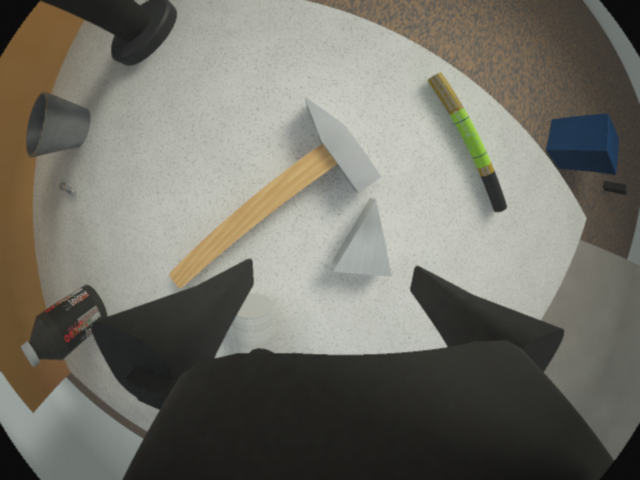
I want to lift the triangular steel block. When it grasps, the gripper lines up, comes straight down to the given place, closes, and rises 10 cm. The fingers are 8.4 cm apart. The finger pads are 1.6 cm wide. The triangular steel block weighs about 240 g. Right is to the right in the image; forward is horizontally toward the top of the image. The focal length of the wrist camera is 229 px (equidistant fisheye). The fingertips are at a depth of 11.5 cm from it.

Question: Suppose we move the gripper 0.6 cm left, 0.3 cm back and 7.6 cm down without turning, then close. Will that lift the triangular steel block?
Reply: No
